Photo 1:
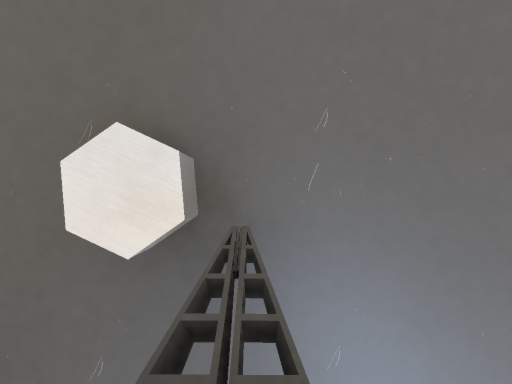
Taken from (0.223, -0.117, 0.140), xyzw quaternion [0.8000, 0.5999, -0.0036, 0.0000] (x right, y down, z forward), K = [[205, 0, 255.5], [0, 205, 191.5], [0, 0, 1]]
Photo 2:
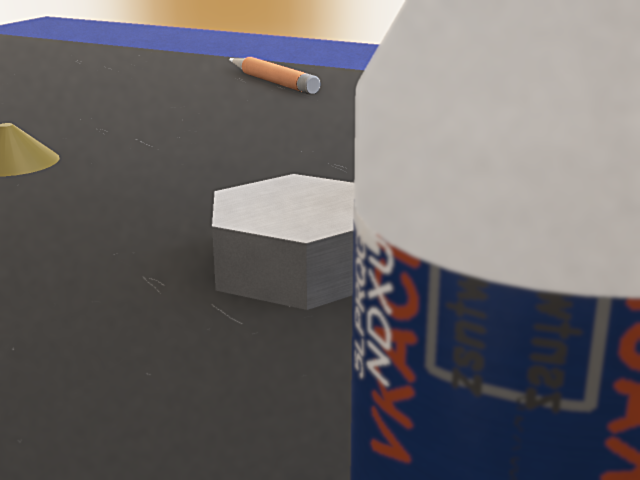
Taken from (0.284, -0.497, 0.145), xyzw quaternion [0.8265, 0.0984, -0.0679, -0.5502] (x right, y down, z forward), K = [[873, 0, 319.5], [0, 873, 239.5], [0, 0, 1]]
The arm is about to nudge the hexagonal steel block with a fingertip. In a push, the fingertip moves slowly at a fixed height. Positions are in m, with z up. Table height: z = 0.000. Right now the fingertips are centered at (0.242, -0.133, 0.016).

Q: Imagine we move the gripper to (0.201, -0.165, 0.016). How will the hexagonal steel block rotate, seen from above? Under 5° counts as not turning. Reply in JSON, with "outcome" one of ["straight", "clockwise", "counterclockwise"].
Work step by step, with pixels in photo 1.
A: The push goes from (240, 230) to (172, 180).
In photo 1, it goes mostly left.
The center of mass is at (136, 190).
The push's line passes above the center of mass.
Pushing left, above the center of mass, turns it counterclockwise.
Answer: {"outcome": "counterclockwise"}

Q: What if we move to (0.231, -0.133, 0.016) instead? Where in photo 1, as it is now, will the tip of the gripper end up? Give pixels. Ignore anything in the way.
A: (235, 214)

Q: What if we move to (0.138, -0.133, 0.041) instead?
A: (176, 34)

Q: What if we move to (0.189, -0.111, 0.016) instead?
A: (251, 137)

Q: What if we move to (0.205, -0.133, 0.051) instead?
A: (210, 165)

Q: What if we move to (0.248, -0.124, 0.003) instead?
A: (257, 231)
